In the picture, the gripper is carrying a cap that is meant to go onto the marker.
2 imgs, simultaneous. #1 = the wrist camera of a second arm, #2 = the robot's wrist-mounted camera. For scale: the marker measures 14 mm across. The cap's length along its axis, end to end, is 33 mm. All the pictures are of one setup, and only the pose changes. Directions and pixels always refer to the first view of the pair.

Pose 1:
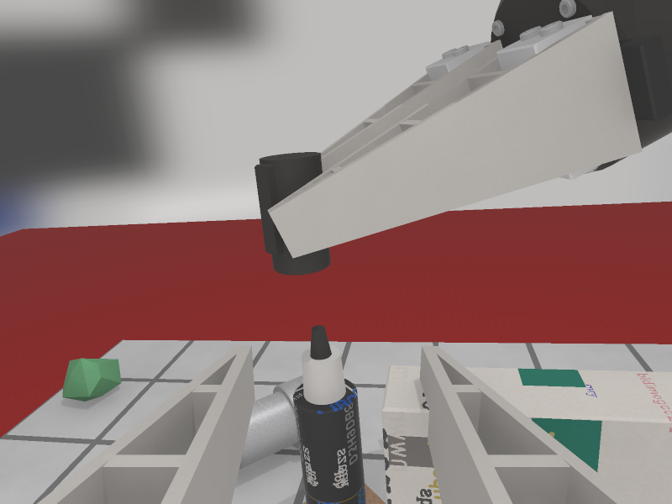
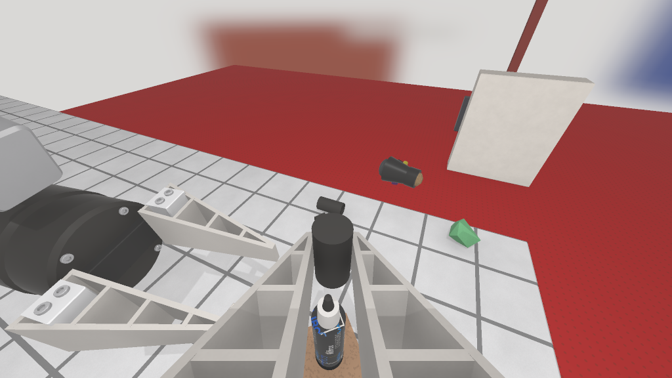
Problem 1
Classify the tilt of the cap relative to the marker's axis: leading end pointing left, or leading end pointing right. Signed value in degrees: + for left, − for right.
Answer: 0

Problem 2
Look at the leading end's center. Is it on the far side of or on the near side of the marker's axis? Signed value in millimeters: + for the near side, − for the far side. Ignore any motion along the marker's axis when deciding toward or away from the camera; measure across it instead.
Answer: -2

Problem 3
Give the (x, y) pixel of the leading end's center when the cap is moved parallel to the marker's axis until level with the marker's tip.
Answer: [308, 326]

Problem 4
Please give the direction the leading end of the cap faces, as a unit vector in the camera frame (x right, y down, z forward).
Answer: [0.08, 0.95, 0.30]

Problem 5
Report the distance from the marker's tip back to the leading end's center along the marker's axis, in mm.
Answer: 21 mm

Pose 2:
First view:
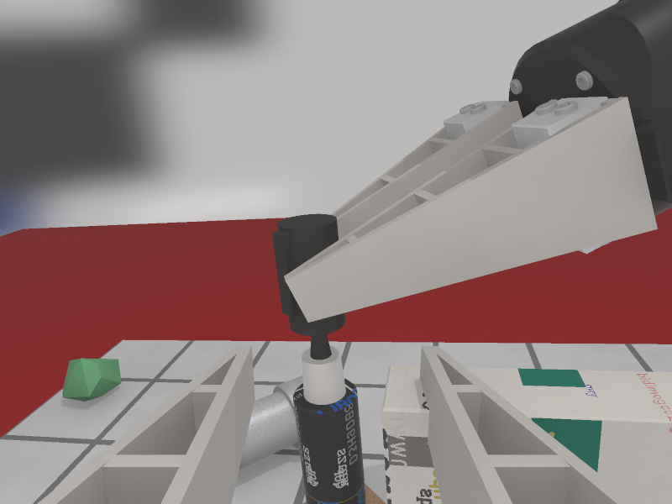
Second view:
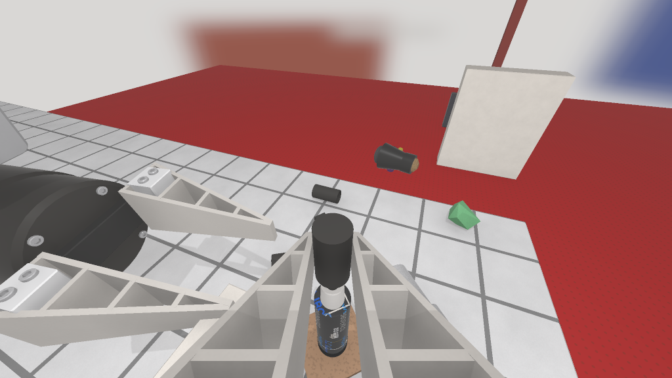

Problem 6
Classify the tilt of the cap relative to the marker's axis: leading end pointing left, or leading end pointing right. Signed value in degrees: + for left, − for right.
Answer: 0

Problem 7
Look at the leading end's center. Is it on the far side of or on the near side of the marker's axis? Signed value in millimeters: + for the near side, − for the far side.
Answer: 0

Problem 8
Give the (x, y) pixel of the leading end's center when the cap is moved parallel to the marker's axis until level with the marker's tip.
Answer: [318, 328]

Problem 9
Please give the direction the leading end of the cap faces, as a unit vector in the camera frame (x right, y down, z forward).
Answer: [0.08, 0.95, 0.30]

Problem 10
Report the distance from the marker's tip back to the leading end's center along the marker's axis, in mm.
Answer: 2 mm

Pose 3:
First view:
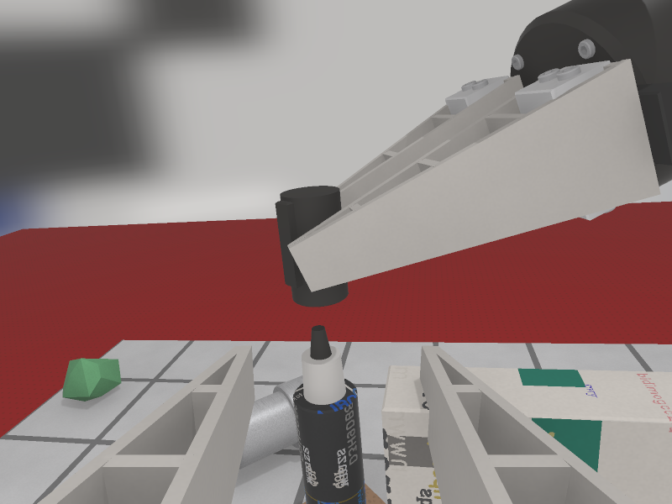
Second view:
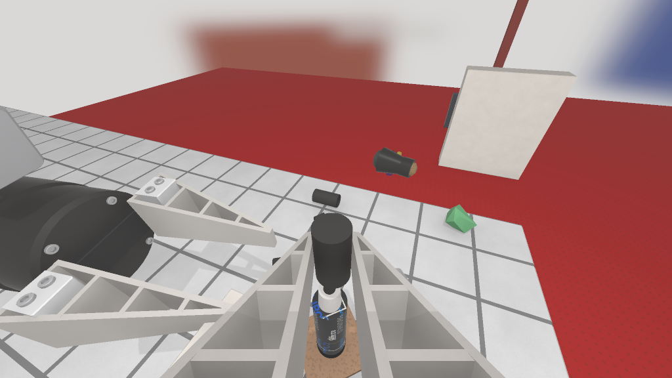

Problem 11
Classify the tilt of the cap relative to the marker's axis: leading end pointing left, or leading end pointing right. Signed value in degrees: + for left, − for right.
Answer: 0

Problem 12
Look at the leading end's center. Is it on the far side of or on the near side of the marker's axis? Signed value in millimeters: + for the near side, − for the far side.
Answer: -3

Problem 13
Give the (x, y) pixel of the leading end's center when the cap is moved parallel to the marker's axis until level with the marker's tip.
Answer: [323, 324]

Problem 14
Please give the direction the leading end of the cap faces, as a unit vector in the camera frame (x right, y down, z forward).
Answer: [0.08, 0.95, 0.31]

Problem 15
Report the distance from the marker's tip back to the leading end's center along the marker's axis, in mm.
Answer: 10 mm

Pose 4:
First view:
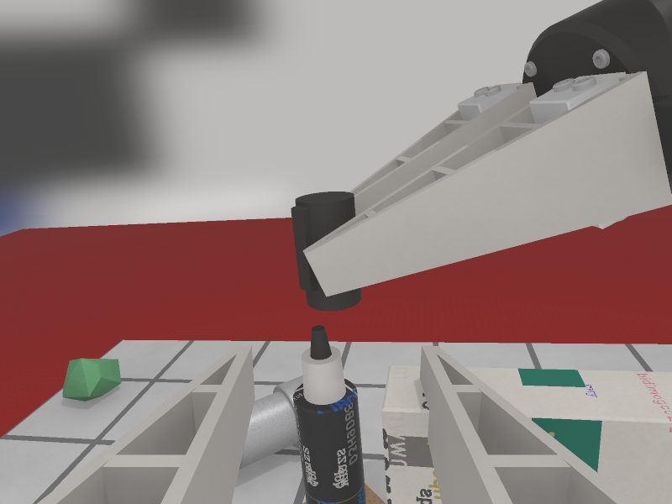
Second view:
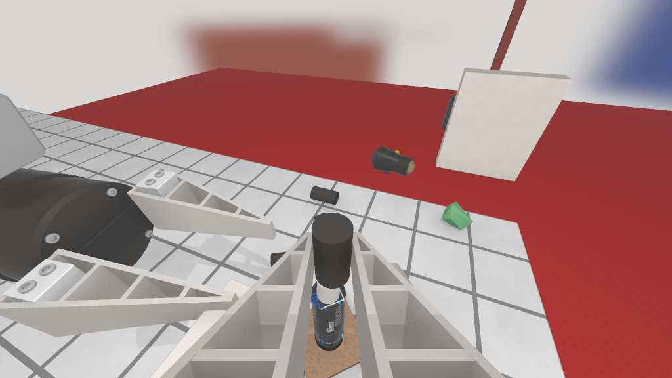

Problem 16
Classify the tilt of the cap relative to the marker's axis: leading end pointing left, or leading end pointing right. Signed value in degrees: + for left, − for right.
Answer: 0

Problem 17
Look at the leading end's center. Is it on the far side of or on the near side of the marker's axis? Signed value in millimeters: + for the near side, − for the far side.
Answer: -4

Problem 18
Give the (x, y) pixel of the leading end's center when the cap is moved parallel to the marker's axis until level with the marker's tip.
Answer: [336, 321]

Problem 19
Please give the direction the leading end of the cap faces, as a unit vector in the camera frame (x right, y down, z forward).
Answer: [0.08, 0.95, 0.30]

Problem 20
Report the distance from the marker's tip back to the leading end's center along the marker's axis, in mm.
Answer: 8 mm

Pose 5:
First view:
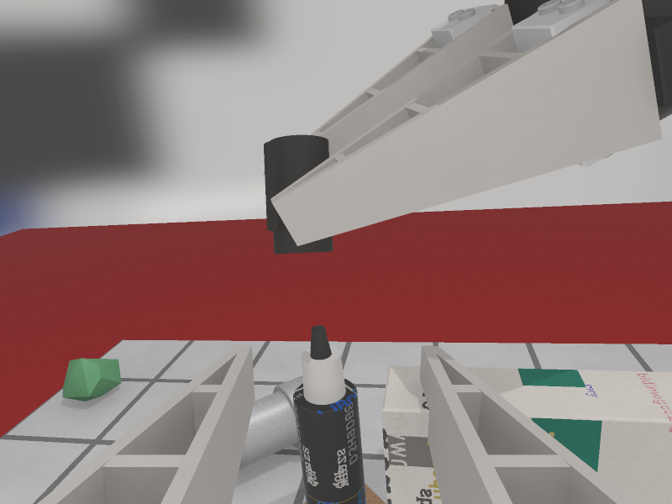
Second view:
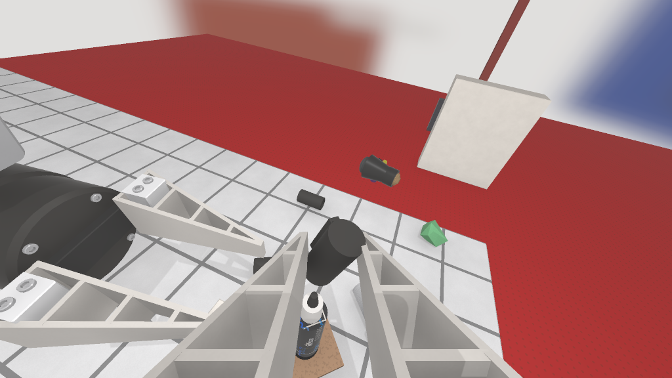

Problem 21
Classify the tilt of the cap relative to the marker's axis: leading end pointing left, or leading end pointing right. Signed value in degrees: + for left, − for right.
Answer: 4

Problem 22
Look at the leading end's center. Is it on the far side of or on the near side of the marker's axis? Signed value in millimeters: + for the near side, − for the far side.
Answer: 0

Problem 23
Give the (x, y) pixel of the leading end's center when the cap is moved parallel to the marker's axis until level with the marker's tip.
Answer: [311, 328]

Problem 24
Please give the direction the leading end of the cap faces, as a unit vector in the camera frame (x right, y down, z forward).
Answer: [0.04, 1.00, 0.01]

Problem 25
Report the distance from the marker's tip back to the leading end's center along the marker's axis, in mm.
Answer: 25 mm

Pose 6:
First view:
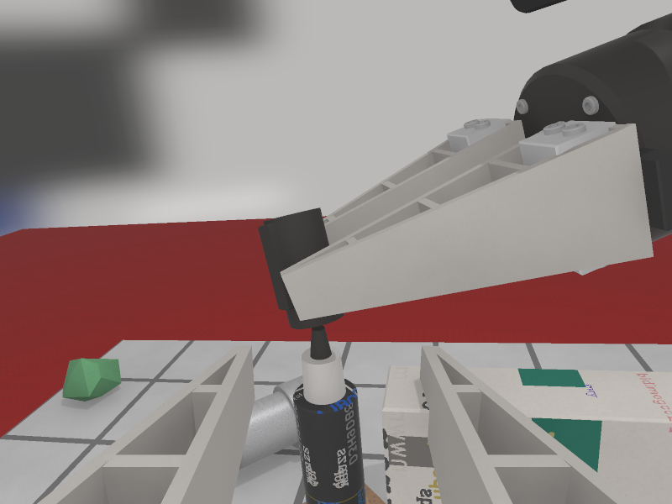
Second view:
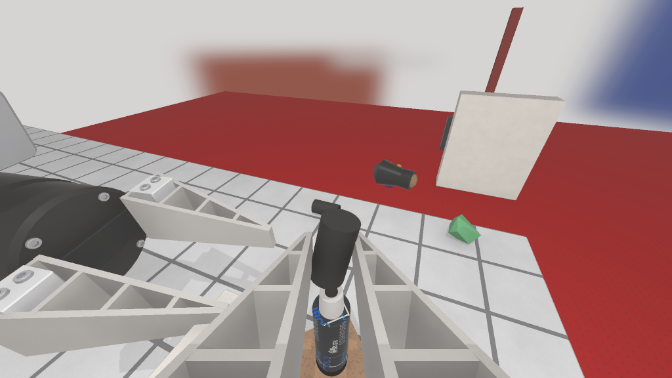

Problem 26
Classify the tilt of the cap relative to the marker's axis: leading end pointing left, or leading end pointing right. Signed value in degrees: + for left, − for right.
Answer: -8

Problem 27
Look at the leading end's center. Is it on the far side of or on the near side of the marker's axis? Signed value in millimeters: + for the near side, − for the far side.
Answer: 2

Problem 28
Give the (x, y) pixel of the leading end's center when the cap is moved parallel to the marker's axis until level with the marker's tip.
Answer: [318, 331]

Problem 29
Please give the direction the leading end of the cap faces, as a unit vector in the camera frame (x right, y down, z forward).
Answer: [0.23, 0.97, 0.12]

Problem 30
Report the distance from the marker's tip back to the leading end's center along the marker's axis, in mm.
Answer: 4 mm
